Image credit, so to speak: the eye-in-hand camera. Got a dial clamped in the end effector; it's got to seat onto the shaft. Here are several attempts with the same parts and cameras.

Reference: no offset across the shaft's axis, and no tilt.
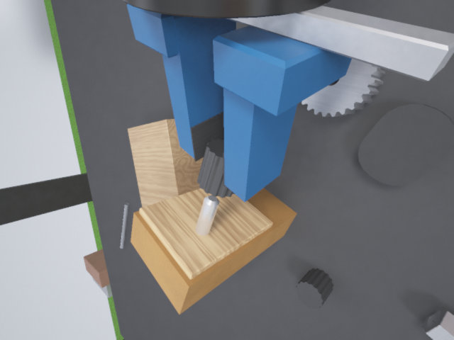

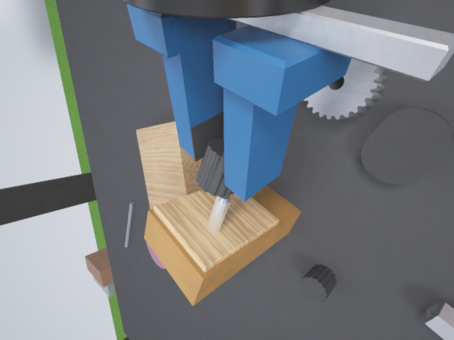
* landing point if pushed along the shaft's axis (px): (210, 201)

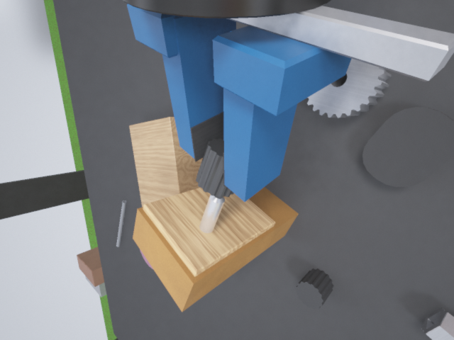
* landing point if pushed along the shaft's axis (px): (211, 195)

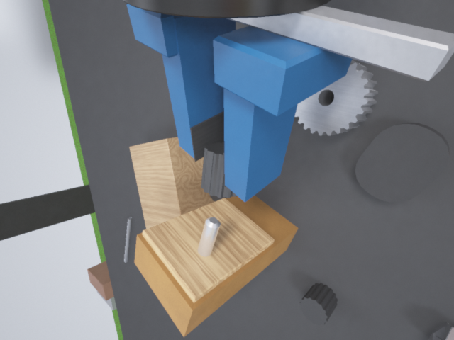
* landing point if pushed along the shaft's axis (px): (212, 218)

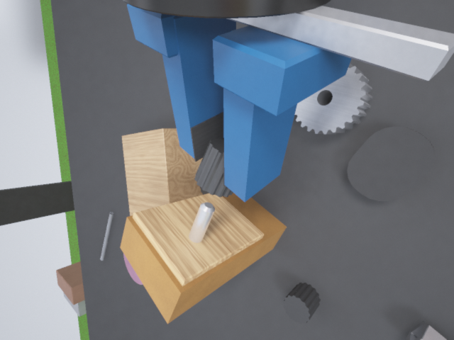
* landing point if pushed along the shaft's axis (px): (205, 206)

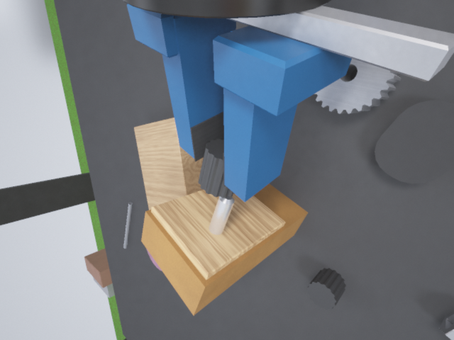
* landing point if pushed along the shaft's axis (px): (216, 191)

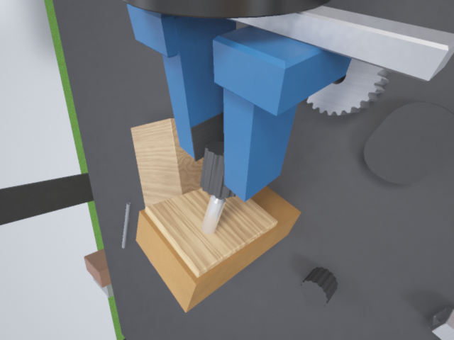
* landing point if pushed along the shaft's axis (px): (216, 198)
